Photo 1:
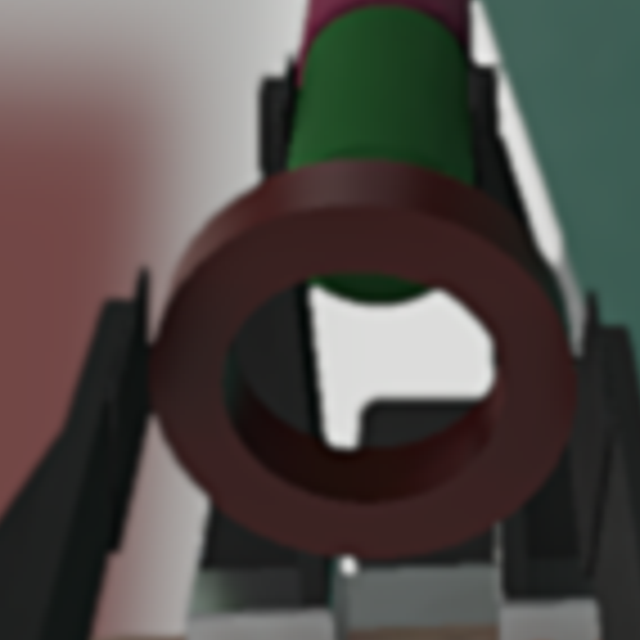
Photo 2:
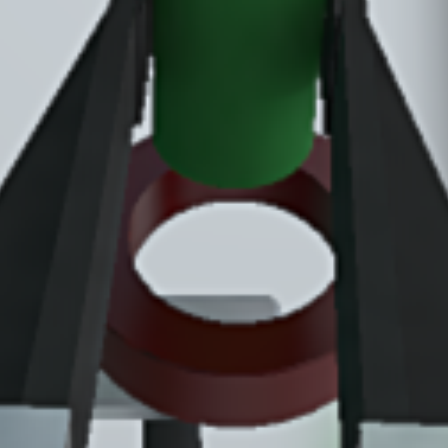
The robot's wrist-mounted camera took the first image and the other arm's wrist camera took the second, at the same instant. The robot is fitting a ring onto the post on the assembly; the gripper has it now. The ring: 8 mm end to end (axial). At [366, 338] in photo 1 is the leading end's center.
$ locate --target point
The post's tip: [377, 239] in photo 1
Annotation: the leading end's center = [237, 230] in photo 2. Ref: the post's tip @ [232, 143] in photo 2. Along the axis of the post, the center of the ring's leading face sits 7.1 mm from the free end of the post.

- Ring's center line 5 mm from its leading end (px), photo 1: [363, 370]
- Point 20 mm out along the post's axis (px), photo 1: [369, 369]
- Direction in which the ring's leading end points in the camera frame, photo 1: [0.05, -0.47, 0.88]
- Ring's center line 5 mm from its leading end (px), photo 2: [236, 262]
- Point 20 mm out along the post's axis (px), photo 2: [225, 271]
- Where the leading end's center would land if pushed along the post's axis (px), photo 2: [240, 182]
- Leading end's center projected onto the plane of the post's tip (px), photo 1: [369, 294]

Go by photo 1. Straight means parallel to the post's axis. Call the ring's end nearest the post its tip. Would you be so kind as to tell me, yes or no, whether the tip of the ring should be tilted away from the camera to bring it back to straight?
No

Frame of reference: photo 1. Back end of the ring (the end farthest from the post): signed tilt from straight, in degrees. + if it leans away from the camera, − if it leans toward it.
-2°

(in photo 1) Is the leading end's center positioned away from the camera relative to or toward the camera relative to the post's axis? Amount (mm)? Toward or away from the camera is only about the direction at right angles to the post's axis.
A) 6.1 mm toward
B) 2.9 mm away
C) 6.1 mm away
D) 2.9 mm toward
C

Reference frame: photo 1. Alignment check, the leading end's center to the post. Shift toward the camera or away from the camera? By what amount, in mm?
Toward, 6.1 mm
